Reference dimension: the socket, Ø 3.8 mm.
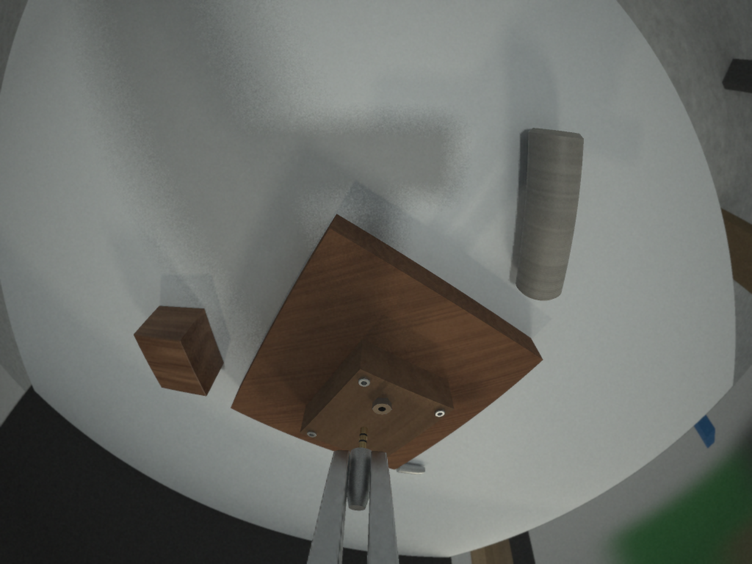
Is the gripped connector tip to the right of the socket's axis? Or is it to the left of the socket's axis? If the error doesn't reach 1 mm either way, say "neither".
left

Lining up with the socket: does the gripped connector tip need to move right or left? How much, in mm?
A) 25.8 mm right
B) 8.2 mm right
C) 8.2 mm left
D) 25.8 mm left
B

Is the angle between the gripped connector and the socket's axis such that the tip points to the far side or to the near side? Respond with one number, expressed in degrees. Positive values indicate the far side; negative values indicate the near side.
1

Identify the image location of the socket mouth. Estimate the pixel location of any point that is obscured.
(382, 409)

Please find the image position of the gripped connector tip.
(364, 427)

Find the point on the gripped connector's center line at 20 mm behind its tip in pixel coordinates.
(360, 464)

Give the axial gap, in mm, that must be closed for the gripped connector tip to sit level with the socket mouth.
11.5 mm

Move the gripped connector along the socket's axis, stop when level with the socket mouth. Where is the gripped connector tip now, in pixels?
(365, 408)
